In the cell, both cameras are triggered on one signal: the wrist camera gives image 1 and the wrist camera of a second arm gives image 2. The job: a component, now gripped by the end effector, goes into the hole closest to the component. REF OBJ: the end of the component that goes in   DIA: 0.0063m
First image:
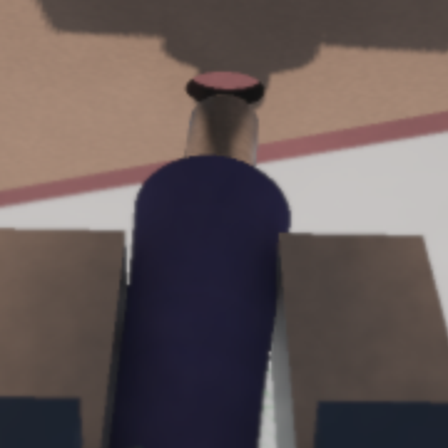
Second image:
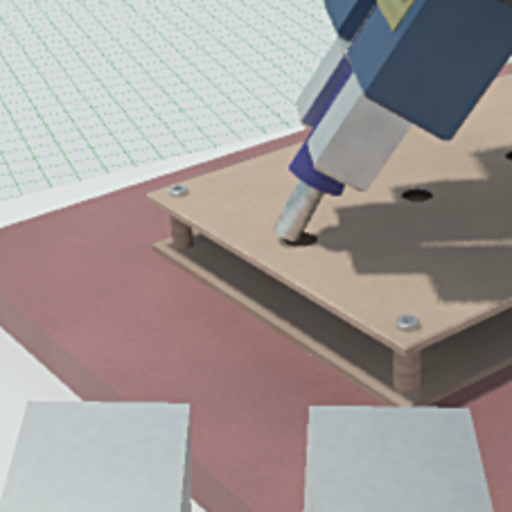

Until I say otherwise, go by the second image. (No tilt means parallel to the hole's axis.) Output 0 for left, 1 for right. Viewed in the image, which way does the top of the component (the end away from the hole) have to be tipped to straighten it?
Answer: 0
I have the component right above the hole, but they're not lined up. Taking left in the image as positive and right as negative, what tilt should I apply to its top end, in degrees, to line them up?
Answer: 30°
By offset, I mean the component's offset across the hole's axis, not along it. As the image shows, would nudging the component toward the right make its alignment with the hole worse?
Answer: No
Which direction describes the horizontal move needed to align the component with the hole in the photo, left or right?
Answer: Right
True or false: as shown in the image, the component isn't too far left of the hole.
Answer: False
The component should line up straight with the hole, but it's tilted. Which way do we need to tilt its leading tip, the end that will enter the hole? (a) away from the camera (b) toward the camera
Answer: a
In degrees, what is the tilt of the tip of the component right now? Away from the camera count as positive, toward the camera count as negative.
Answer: -6°
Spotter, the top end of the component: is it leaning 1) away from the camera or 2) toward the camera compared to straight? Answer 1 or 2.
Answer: 1
